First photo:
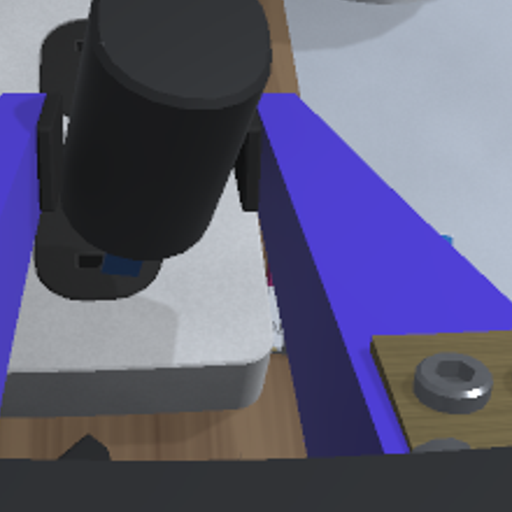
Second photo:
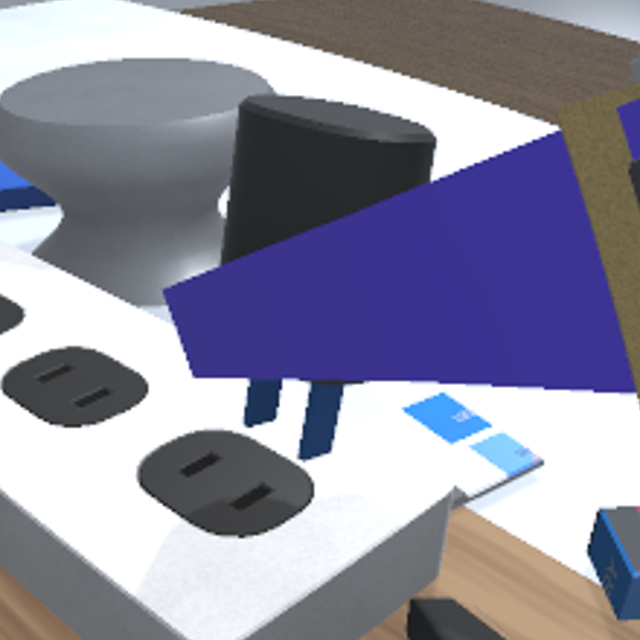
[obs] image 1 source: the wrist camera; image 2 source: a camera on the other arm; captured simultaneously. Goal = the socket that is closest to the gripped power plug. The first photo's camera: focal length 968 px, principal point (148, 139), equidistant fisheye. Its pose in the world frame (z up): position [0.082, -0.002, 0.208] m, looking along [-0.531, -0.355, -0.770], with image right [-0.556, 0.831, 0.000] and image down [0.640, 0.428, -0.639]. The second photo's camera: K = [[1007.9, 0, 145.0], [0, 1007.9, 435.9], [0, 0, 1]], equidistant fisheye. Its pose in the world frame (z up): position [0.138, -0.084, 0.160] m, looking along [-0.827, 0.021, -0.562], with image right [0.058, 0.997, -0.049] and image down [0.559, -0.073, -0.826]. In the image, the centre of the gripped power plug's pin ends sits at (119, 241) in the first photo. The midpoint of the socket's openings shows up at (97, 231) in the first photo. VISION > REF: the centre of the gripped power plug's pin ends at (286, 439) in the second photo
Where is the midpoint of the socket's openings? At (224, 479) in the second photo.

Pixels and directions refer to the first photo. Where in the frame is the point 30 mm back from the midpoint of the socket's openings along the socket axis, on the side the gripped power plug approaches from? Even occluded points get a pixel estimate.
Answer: (89, 127)

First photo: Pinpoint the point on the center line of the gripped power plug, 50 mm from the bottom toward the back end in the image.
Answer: (179, 33)

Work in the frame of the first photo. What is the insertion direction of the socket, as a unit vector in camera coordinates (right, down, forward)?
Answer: [0.00, 0.64, 0.77]

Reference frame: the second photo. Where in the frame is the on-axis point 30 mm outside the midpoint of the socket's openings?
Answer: (223, 322)

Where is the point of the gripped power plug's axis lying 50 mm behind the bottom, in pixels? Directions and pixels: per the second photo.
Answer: (336, 128)

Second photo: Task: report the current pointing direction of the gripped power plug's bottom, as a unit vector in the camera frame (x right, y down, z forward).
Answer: [-0.09, 0.88, 0.46]

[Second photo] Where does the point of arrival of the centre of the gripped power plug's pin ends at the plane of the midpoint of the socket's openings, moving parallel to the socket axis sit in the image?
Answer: (283, 494)

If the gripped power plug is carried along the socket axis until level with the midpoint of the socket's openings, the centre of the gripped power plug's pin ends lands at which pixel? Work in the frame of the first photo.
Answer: (121, 275)

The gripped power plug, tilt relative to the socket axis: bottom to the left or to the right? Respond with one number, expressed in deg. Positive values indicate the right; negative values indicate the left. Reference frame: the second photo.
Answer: -7

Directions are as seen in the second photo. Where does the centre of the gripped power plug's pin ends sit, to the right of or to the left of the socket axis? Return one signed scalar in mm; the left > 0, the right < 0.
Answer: -10.0

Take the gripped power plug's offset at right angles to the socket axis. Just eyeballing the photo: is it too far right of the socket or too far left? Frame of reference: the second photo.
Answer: It's too far right.

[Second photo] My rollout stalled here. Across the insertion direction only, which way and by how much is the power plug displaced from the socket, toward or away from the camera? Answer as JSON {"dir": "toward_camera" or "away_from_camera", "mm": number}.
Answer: {"dir": "toward_camera", "mm": 3.9}

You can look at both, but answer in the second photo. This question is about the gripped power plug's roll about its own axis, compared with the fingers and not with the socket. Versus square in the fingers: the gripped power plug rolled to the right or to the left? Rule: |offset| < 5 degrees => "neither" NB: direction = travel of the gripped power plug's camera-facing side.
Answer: neither

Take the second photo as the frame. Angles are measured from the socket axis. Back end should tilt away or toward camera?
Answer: toward
